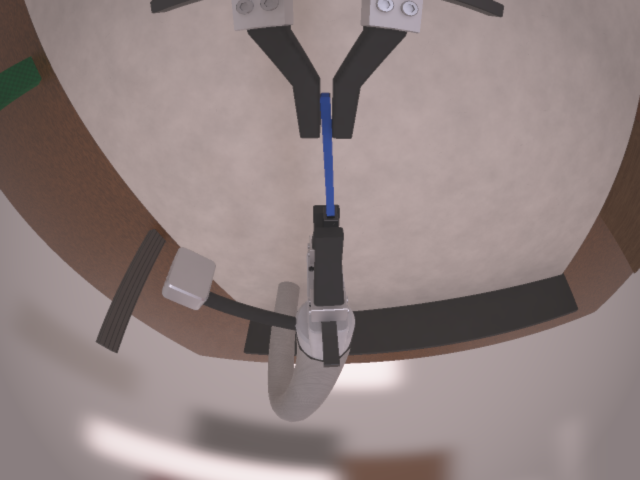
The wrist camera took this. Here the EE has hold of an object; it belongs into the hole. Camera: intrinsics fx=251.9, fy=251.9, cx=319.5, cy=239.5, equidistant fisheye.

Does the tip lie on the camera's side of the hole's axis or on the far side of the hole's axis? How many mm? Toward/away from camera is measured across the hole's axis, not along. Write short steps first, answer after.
Tip at (330, 211), hole at (330, 213)
Gap along the axis ≈ 4.0 mm
Pushed straight in, it lands at (330, 216)
Its miss has a component of 3.5 px towards the camera
Scale that way ≈ 1.19 px/mm
Offset = 3.5 / 1.19 = 2.9 mm
Answer: Camera's side, 2.9 mm
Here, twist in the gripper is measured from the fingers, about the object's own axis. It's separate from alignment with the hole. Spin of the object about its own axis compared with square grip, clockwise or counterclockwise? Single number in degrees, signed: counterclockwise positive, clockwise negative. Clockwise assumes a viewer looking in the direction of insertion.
0
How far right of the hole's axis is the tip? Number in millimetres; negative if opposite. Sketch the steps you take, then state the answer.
Tip at (330, 211), hole at (330, 213)
Gap along the axis ≈ 4.0 mm
Pushed straight in, it lands at (330, 216)
Its miss has a component of 0.2 px right
Scale that way ≈ 1.77 px/mm
Offset = 0.2 / 1.77 = 0.1 mm
Answer: +0.1
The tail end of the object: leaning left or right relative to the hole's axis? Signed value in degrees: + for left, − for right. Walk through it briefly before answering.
Tip at (330, 211)
50 mm back along its center line: (326, 125)
If it were straight, that would be at (333, 125)
The difference has a component of 6.5 px left
At about 2.33 px/mm, that's 6.5 / 2.33 = 2.8 mm
Its tail end leans asin(2.8 / 50) = 3° that way, so its tip points right
Answer: +3
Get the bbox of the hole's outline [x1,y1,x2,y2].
[325, 208, 334, 218]
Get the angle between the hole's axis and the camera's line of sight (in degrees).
48°
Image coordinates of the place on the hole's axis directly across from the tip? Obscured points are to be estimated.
(330, 207)
